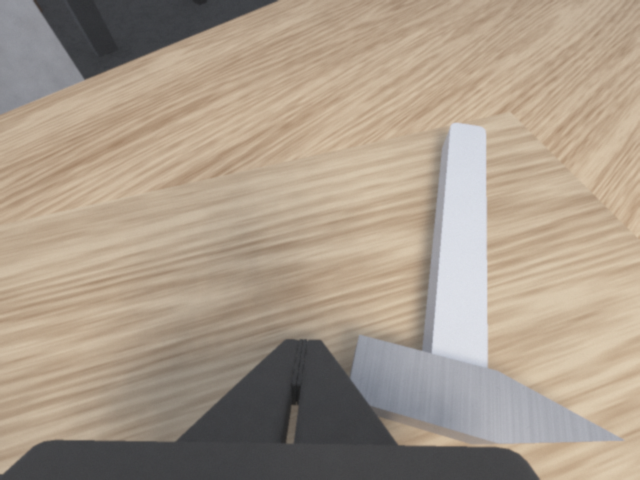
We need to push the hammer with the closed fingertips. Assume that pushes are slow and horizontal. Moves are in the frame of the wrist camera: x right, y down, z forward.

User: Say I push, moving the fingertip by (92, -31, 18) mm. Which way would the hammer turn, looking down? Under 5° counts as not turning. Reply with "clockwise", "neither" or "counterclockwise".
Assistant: clockwise

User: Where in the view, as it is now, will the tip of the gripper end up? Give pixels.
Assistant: (490, 272)

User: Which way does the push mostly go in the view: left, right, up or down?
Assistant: right

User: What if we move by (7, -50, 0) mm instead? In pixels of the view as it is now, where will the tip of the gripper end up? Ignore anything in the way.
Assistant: (319, 232)

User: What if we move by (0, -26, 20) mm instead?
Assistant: (305, 281)
